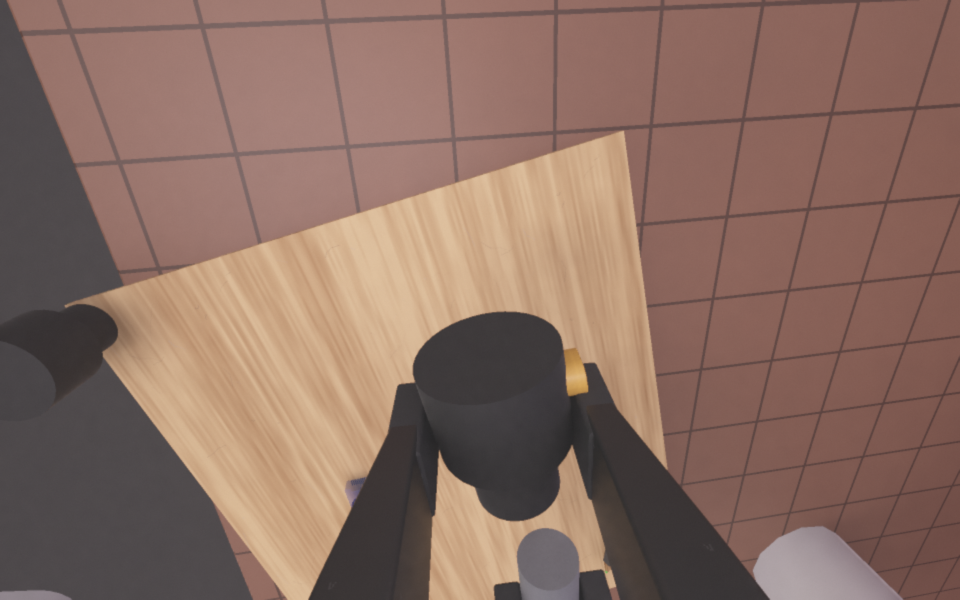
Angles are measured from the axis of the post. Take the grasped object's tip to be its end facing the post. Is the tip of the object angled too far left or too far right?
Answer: Too far right

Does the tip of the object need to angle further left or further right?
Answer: Further left

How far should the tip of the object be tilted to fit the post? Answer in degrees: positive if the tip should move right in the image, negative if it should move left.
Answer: -5°

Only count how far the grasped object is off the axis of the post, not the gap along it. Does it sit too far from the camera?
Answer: Yes.

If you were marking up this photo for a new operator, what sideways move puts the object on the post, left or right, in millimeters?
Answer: Right, 6 mm

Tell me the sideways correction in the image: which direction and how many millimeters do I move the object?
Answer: Right, 6 mm
